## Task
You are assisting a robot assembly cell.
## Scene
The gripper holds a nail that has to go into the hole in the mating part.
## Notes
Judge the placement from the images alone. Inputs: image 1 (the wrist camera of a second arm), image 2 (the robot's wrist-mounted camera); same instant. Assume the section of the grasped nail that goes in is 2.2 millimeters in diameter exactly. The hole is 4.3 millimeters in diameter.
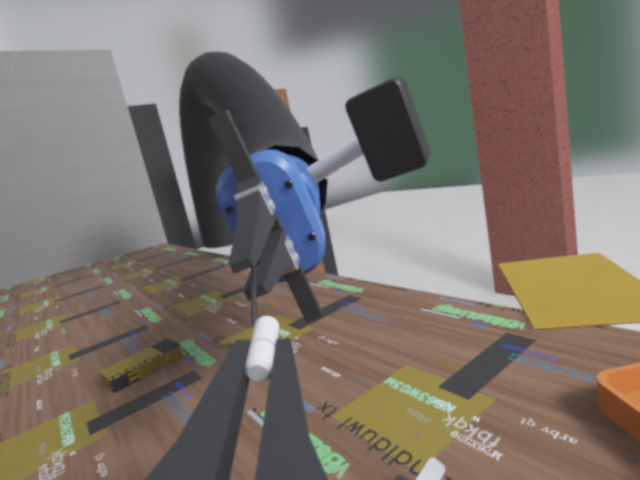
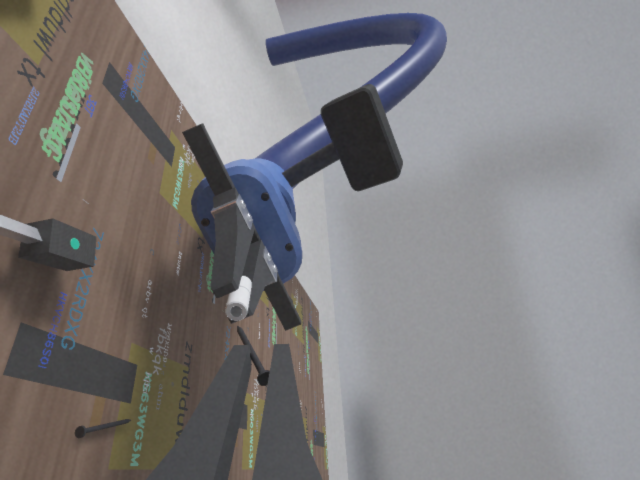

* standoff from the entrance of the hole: 1.5 mm
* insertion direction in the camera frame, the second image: [-0.09, -0.33, 0.94]
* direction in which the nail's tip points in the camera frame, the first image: [0.13, 0.66, -0.74]
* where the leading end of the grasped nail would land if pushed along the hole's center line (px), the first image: [253, 330]
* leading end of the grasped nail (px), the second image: [237, 326]
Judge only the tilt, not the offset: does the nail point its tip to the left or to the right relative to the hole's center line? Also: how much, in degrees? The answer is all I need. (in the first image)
11° right
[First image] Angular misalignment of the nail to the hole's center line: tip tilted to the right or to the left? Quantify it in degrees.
11° right
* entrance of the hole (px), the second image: [236, 311]
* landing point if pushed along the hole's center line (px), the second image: [237, 323]
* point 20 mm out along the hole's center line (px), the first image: [272, 296]
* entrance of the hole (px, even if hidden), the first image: [267, 325]
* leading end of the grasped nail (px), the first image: [253, 327]
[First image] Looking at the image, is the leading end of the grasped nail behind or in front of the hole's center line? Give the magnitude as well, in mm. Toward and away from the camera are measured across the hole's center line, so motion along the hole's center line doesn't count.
2.9 mm behind
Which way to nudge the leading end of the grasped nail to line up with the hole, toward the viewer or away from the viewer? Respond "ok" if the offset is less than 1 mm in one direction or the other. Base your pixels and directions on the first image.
toward
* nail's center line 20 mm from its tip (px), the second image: [252, 354]
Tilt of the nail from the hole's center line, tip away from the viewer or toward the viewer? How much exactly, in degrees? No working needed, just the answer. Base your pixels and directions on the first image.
17° away
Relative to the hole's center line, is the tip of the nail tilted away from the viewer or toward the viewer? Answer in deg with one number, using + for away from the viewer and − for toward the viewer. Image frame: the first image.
17
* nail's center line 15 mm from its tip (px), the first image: [253, 295]
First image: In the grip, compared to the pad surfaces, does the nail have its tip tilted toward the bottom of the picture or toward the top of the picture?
down
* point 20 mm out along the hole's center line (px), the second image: [229, 342]
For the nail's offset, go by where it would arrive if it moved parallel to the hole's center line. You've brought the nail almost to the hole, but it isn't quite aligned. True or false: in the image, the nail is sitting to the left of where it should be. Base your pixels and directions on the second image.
False
